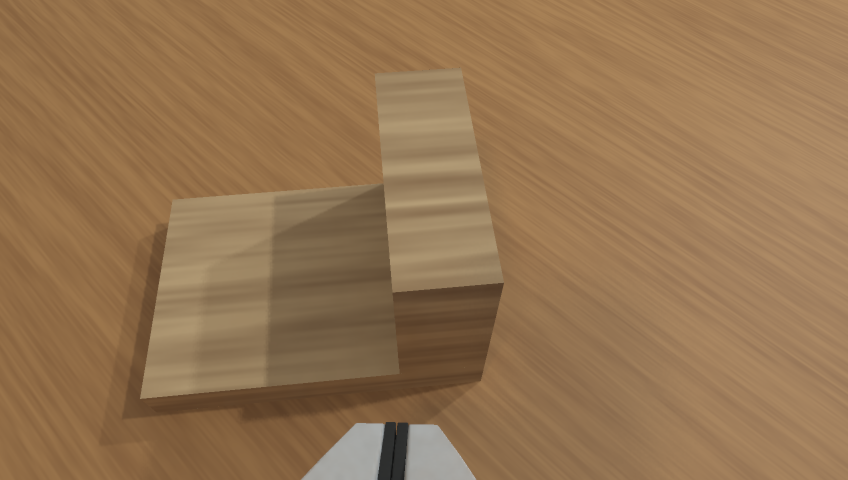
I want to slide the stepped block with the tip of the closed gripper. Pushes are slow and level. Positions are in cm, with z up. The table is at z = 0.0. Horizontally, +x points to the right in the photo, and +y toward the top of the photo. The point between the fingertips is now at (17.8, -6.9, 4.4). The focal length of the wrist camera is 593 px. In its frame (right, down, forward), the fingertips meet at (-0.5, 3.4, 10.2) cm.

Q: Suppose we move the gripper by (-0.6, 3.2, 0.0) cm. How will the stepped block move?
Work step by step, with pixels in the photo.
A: The push goes from (396, 436) to (373, 273).
In the photo, it goes mostly up.
The center of mass is at (369, 255). Projected to the push's height, it's at (361, 195).
The push's line passes through the center of mass.
Pushing up, through the center of mass, slides it with almost no turn.
Answer: It slides along with almost no turn.
